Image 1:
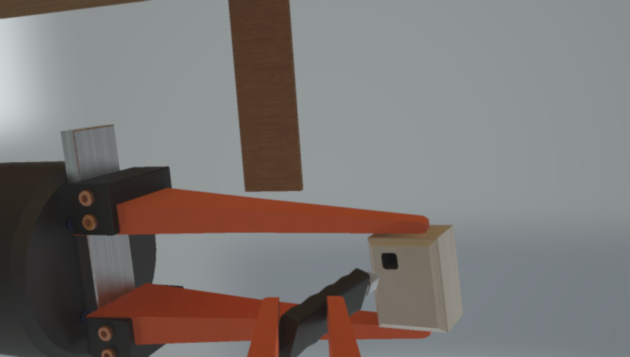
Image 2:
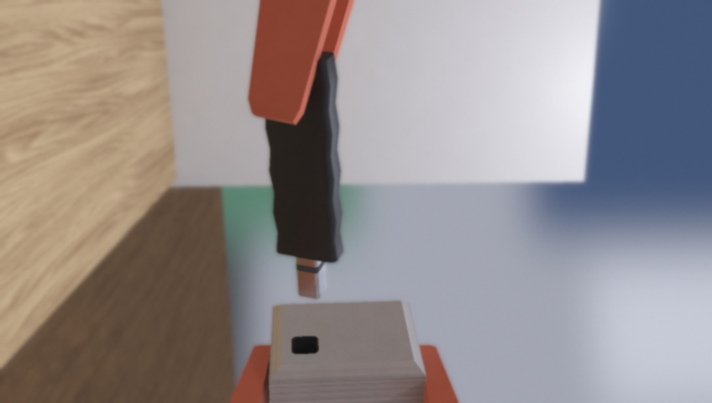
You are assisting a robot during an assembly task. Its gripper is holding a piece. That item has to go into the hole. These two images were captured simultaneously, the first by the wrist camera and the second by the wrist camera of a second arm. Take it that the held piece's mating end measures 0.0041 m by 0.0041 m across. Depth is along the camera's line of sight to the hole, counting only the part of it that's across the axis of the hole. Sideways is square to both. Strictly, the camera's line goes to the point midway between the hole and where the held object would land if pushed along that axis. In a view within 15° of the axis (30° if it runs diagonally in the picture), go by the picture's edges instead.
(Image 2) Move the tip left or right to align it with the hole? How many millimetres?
1.4 mm left

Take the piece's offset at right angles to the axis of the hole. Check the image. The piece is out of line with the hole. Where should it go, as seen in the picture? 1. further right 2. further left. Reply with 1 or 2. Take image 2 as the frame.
2

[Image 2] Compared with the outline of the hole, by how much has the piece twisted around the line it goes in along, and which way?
Clockwise, 23.3°.

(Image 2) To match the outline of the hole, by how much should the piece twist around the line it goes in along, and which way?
Anticlockwise, 23.3°.

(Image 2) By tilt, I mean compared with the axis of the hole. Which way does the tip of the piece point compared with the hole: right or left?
Right

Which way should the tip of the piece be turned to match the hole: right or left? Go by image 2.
Left

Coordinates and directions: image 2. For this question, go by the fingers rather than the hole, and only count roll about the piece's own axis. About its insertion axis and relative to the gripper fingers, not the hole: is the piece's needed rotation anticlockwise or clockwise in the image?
anticlockwise

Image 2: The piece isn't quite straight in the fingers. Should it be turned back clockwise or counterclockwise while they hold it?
It should be turned back counterclockwise, 15.9 degrees.
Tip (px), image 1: (371, 280)
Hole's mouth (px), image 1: (389, 261)
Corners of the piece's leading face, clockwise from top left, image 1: (366, 270), (380, 276), (376, 289), (363, 283)
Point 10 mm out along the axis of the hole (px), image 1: (374, 272)
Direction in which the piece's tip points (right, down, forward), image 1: [0.50, -0.15, 0.85]
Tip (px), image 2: (312, 291)
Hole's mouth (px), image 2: (305, 344)
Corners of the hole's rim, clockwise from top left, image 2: (292, 336), (317, 336), (318, 353), (292, 354)
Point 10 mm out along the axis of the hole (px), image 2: (304, 300)
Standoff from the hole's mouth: 12.1 mm
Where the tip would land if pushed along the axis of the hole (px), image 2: (312, 345)
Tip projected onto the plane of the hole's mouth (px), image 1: (389, 265)

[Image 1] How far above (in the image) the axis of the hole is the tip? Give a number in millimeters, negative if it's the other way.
-1.1
